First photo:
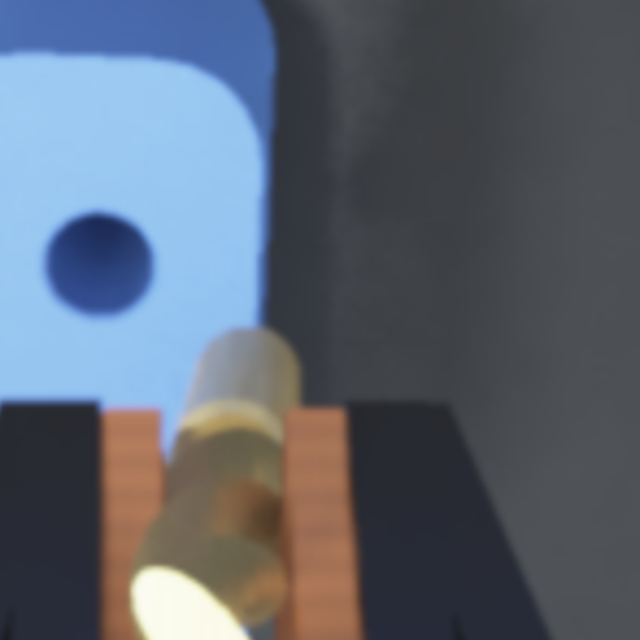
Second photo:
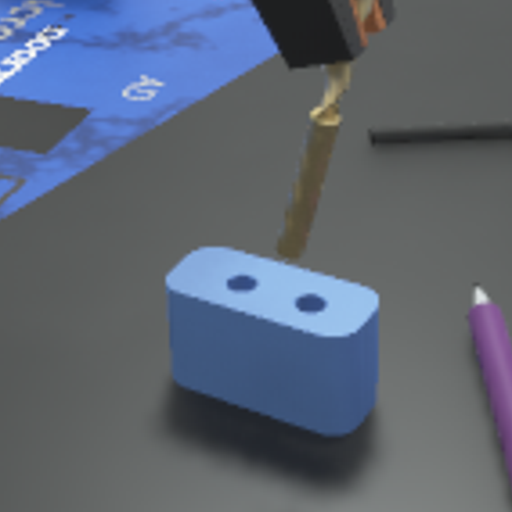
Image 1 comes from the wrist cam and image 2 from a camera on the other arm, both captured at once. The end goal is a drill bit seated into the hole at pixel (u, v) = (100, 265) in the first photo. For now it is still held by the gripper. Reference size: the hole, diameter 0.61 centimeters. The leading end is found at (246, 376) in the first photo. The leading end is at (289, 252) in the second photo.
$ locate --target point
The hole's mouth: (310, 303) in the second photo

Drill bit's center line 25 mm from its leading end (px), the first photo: (234, 444)
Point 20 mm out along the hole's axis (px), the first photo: (68, 397)
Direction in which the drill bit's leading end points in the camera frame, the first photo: [0.06, -0.02, 1.00]
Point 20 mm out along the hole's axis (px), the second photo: (310, 214)
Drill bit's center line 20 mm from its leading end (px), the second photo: (312, 165)
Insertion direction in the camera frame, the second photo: [0.05, 0.89, 0.46]
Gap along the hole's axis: 16.4 mm
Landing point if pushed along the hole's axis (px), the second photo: (290, 326)
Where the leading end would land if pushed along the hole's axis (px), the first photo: (258, 269)
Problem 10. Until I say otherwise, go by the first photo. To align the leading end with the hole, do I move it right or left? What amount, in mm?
8.6 mm left
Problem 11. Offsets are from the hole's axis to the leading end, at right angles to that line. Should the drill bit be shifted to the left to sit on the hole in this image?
Yes
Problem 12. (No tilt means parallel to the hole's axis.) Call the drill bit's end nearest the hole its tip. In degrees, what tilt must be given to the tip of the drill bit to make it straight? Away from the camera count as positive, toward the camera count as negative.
-14.0°
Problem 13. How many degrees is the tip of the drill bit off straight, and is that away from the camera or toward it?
14.0°, away from the camera
